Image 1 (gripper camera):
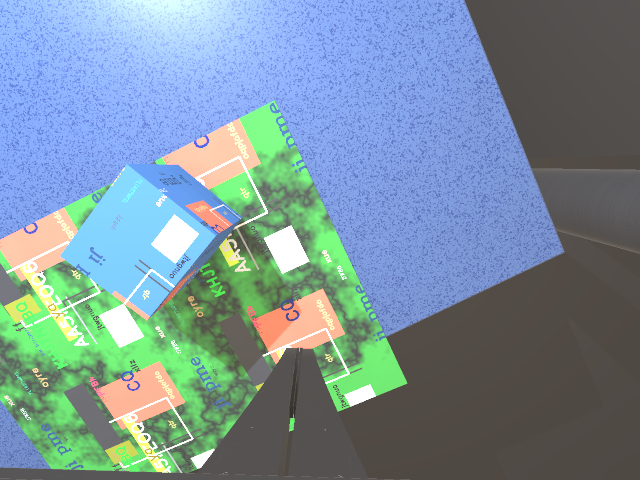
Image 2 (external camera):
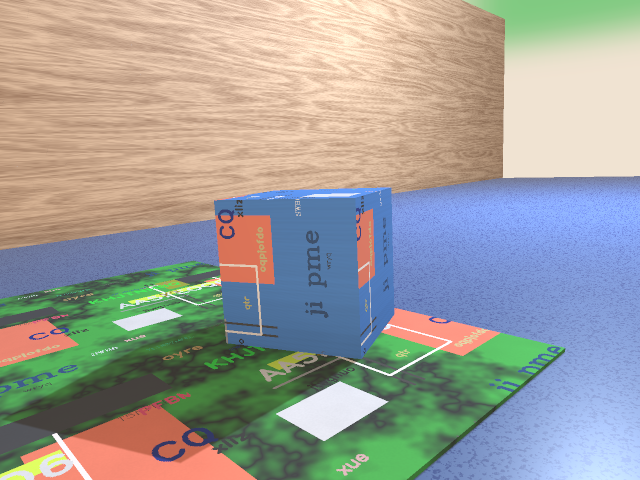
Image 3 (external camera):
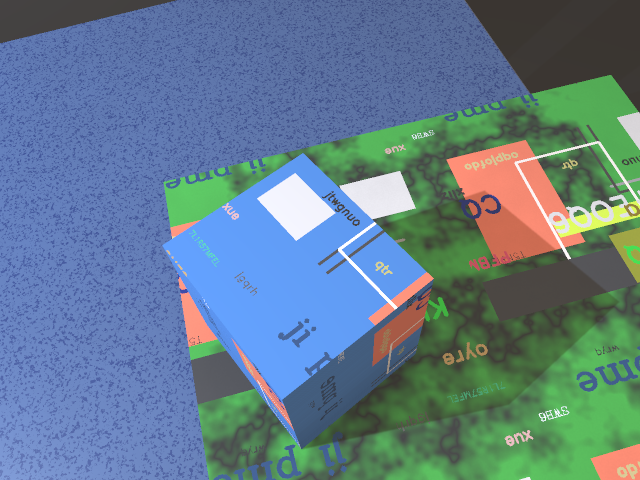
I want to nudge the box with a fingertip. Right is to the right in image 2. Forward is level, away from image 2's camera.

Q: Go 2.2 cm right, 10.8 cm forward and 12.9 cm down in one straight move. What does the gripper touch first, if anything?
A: The box
